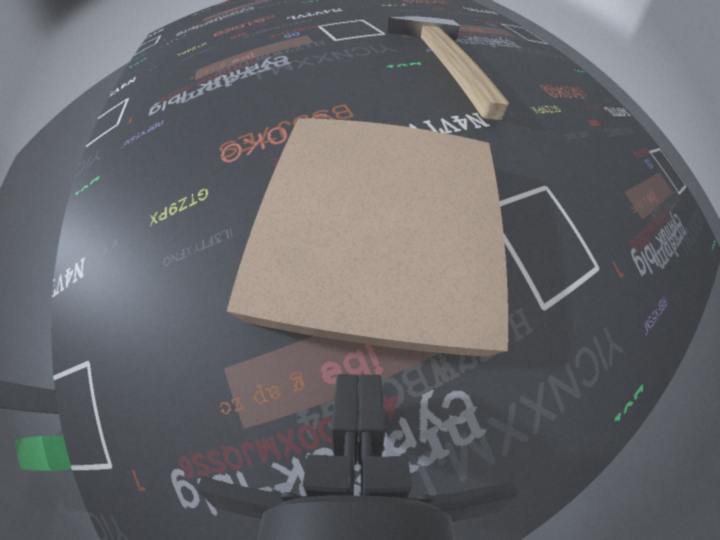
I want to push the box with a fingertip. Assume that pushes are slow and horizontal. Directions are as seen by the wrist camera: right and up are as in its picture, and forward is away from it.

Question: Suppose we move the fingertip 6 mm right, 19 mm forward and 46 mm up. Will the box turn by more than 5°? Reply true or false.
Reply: false

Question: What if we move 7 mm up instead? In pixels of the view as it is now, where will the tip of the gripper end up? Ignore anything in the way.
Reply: (358, 381)

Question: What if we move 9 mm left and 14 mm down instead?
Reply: (338, 422)

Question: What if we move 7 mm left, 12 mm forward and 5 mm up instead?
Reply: (342, 375)
